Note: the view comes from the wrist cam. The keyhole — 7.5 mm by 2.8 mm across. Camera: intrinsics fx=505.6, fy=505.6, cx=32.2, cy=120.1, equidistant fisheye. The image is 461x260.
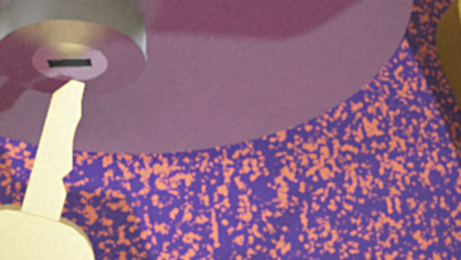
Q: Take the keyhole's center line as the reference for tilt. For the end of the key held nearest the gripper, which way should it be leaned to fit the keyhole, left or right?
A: right

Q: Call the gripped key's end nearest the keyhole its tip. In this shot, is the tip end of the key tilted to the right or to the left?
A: It's tilted to the right.

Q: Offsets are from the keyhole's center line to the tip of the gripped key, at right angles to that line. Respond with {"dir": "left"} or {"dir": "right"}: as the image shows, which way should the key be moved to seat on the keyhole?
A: {"dir": "left"}

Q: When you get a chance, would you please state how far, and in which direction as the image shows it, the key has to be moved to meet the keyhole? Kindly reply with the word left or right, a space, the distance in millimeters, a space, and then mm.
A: left 1.6 mm

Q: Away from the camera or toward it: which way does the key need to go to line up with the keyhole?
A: toward

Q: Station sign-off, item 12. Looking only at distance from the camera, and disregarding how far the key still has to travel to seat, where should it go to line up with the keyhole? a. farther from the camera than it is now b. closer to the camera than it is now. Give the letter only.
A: b

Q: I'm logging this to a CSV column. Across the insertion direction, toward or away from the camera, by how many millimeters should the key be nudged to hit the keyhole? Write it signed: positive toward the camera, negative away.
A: 1.7

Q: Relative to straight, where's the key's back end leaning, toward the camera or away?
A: It's leaning away from the camera.

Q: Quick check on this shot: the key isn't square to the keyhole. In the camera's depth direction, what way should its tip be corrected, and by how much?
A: Away from the camera, 31°

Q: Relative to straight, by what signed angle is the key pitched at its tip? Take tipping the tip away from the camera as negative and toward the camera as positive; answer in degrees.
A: +31°
